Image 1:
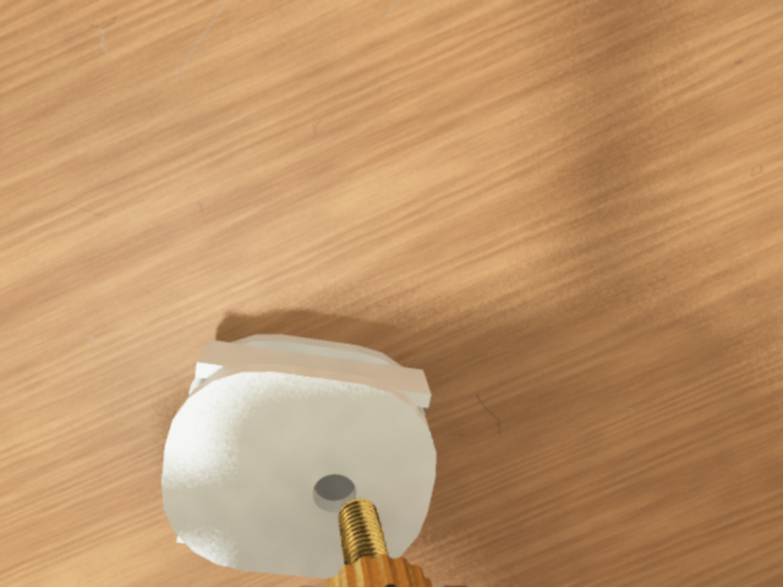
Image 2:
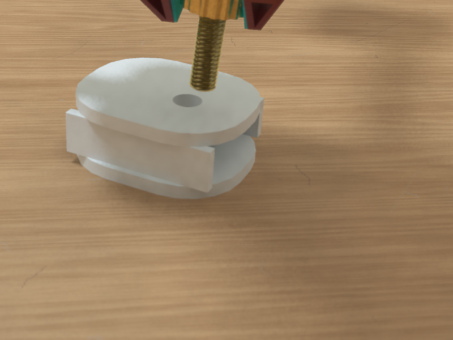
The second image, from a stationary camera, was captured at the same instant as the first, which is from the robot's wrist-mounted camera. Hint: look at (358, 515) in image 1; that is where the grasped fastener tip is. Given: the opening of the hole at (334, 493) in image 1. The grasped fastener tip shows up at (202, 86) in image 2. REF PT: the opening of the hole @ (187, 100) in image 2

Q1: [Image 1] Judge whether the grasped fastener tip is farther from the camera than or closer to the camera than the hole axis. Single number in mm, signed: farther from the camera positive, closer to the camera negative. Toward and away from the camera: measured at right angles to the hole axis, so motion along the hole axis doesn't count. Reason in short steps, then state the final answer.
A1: Image 1: leading end at (358, 515), hole at (334, 493)
Image 2: leading end at (202, 86), hole at (187, 100)
Let g be the gap along the axis, d the offset away from image 1's camera, and s the offset to the right in image 1
s ≈ 4.5 mm
In image 1 it looks 4.1 mm out along the axis: 0.54 g + 0.84 d - 0.03 s = 4.1
In image 2 it looks 4.4 mm out along the axis: 0.9 g - 0.42 d - 0.11 s = 4.4
Solving: g = 6.0 mm, d = 1.2 mm
Answer: 1.2
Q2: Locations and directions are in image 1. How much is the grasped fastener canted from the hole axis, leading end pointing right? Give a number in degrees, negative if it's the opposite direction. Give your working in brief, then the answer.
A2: Leading end at (358, 515)
10 mm back along its center line: (364, 547)
If it were straight, that would be at (359, 548)
The difference has a component of 4.6 px right
At about 5.58 px/mm, that's 4.6 / 5.58 = 0.8 mm
Its rear end leans asin(0.8 / 10) = 5° that way, so its leading end points left
Answer: -5
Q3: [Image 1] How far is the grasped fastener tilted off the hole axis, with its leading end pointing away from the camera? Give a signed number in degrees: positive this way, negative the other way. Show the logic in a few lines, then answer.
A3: Leading end at (358, 515)
10 mm back along its center line: (364, 547)
If it were straight, that would be at (359, 548)
The difference has a component of 0.1 px closer to the camera
At about 4.76 px/mm, that's 0.1 / 4.76 = 0.0 mm
Its rear end leans asin(0.0 / 10) = 0° that way
Answer: 0
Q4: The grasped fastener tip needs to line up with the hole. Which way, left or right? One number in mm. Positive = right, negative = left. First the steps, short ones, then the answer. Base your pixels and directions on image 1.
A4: Leading end at (358, 515), hole at (334, 493)
Gap along the axis ≈ 5.9 mm
Pushed straight in, it lands at (357, 497)
Its miss has a component of 22.5 px right
Scale that way ≈ 4.96 px/mm
Offset = 22.5 / 4.96 = 4.5 mm
Answer: -4.5
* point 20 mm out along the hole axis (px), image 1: (334, 559)
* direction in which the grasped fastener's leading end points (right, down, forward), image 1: [-0.16, -0.27, 0.95]
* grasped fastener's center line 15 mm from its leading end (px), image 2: (209, 38)
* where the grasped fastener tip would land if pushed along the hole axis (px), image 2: (201, 104)
